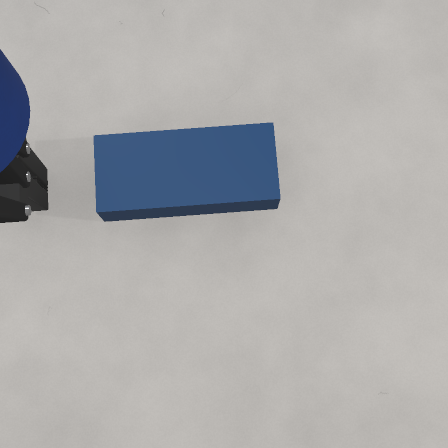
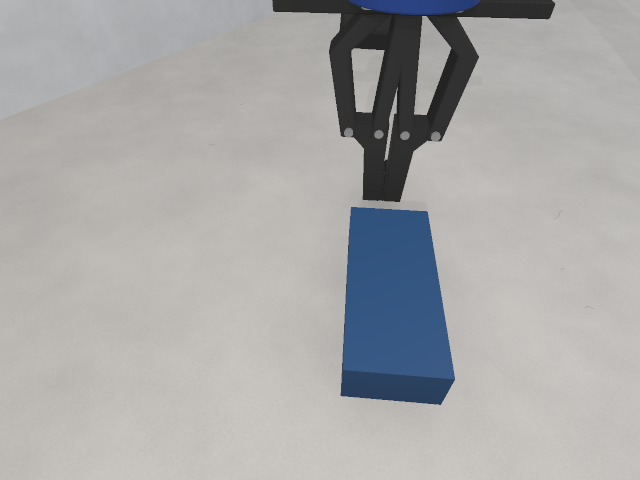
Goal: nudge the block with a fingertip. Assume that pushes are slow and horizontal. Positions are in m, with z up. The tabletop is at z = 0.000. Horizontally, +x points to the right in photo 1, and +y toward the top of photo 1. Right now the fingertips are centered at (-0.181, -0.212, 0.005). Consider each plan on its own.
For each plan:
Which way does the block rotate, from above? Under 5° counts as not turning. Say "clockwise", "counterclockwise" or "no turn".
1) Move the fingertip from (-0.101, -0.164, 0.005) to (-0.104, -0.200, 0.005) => no turn
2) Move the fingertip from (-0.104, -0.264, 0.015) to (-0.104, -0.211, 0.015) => no turn
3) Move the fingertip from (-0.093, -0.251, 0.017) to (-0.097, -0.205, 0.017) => counterclockwise
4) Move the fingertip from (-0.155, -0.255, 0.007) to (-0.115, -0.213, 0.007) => clockwise
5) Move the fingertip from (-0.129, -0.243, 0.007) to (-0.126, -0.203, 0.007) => clockwise
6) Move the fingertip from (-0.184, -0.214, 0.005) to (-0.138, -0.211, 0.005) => no turn
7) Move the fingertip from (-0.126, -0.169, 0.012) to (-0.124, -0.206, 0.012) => counterclockwise
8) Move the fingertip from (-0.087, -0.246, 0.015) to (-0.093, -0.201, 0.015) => counterclockwise
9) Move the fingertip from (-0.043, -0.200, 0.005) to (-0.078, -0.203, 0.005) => no turn
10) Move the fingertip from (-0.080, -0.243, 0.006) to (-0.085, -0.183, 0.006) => counterclockwise
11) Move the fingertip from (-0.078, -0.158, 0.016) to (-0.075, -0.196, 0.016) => clockwise
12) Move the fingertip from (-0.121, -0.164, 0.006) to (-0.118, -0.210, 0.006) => counterclockwise
